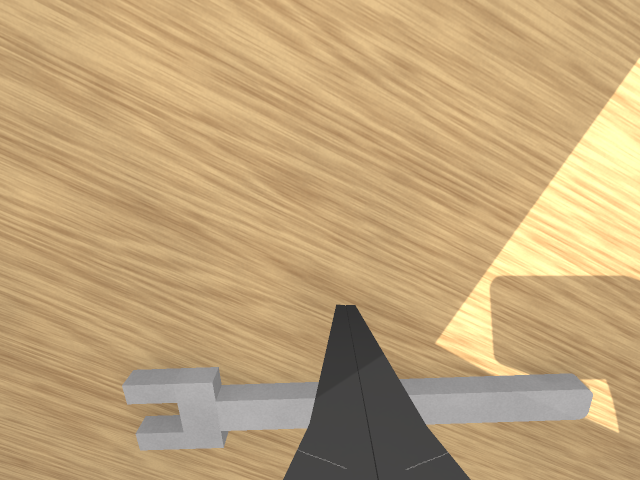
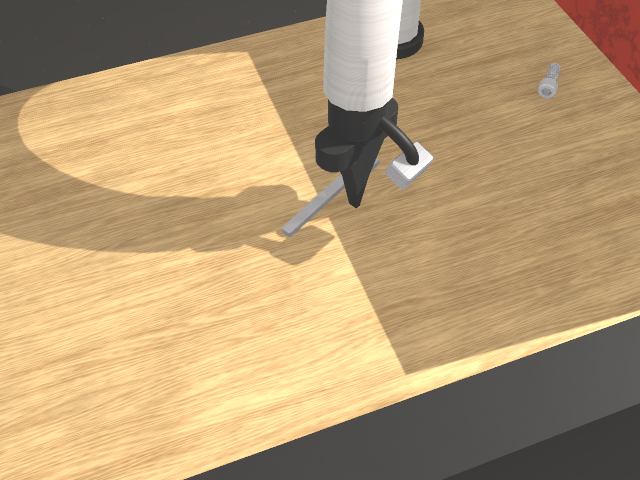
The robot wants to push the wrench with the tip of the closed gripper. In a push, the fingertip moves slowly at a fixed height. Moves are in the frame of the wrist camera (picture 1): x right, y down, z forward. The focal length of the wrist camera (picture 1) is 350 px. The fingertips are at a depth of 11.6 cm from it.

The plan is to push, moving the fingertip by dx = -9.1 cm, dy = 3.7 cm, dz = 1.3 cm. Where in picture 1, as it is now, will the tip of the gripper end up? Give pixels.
(94, 411)

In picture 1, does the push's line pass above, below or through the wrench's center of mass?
Above it

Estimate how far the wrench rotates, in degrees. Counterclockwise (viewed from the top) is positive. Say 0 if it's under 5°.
17
